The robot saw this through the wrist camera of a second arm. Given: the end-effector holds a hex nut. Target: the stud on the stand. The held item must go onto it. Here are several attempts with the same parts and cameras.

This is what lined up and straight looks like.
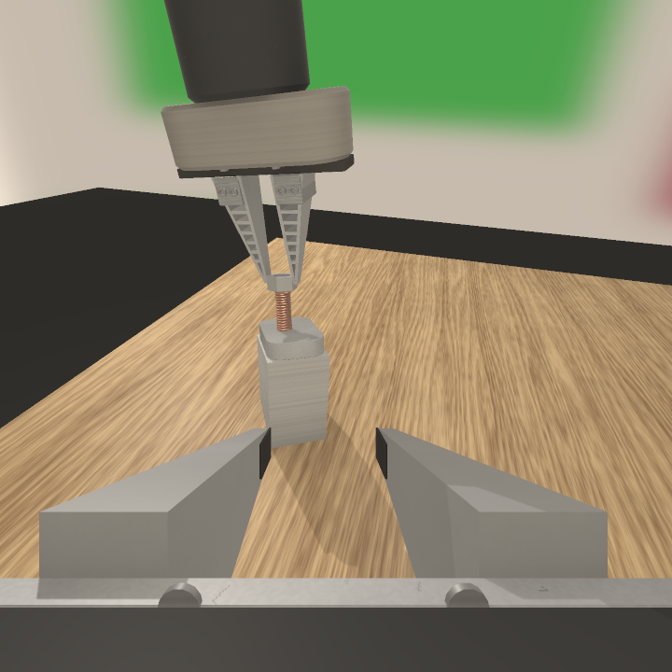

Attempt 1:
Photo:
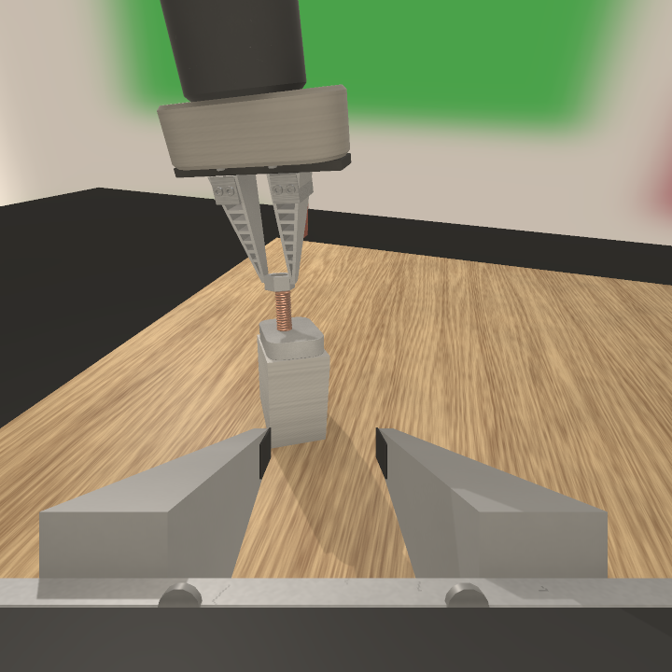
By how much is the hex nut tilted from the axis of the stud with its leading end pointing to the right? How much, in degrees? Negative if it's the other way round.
1

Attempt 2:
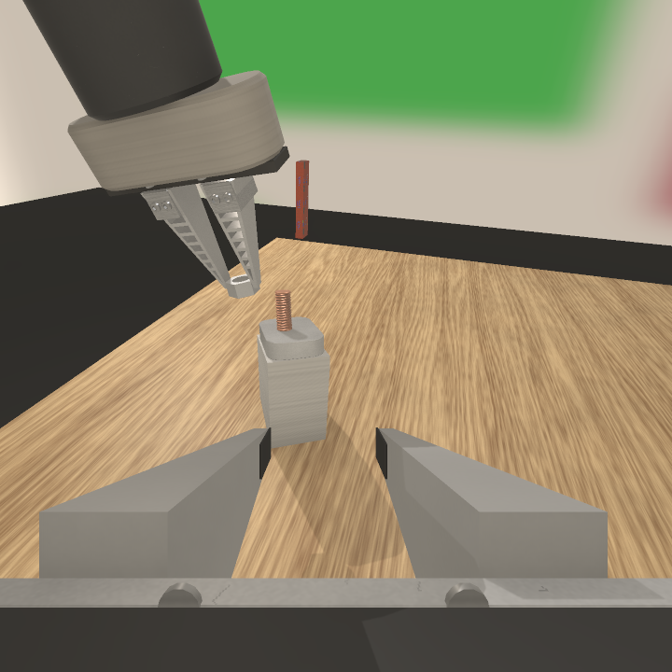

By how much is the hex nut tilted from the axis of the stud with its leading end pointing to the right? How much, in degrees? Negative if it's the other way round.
9

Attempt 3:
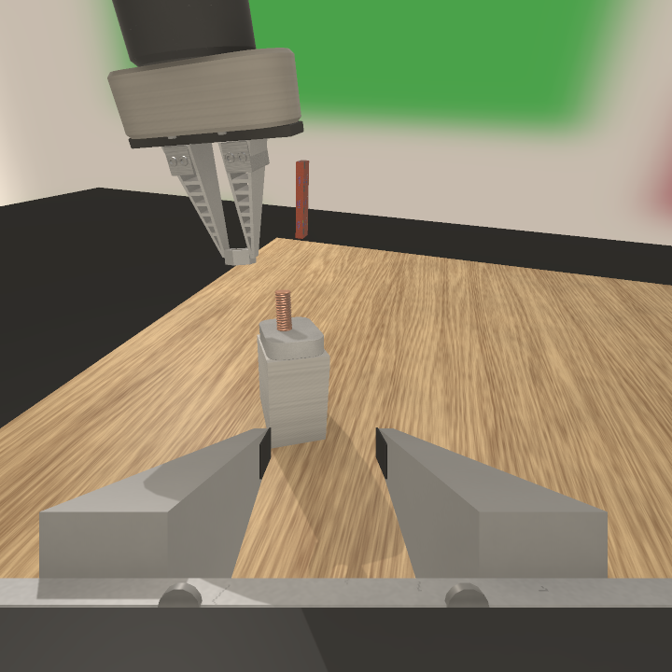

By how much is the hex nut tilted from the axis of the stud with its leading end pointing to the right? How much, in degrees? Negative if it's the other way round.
1

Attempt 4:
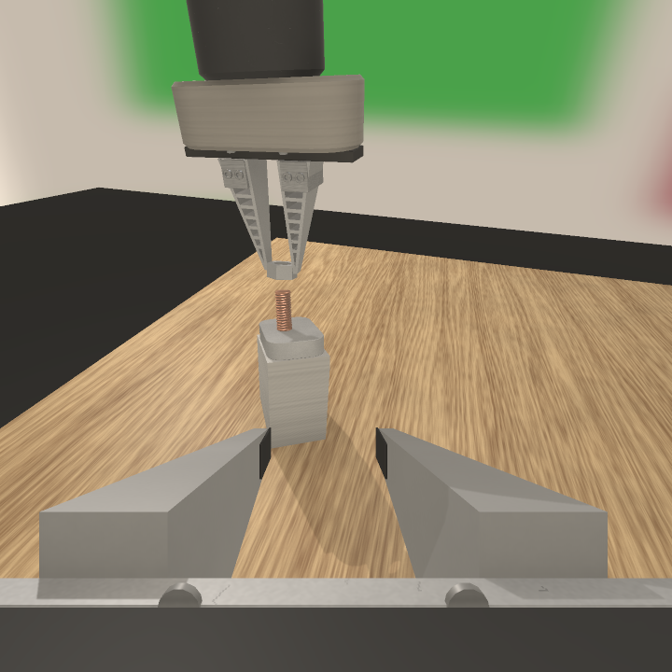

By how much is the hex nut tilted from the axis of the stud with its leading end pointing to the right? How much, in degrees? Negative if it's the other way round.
-4

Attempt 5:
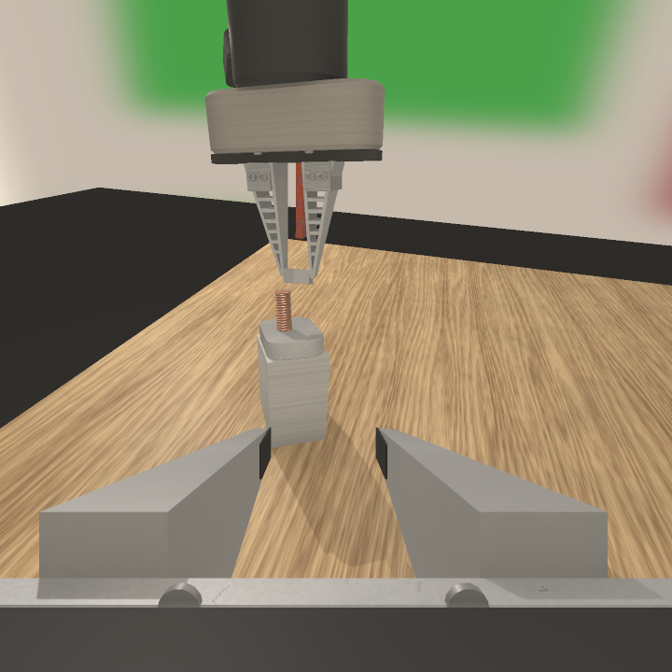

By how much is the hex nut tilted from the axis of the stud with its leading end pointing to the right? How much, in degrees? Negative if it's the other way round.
-6
